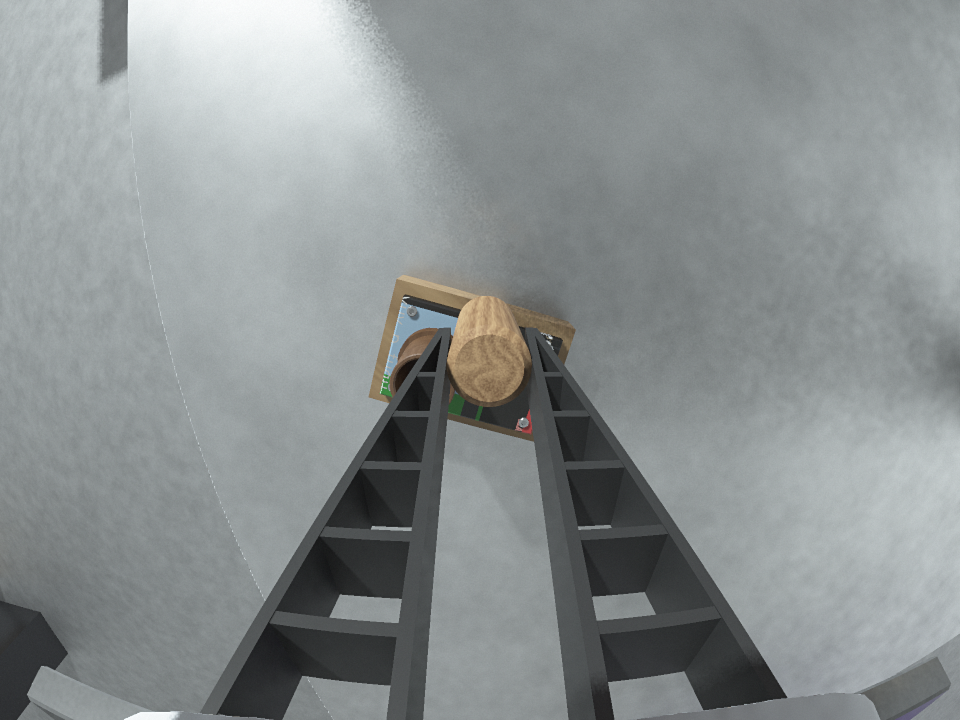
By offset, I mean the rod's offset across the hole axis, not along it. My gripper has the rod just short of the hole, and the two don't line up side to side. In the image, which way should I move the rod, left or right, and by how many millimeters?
Left, 23.7 mm

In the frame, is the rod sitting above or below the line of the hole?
Above

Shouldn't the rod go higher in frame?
No
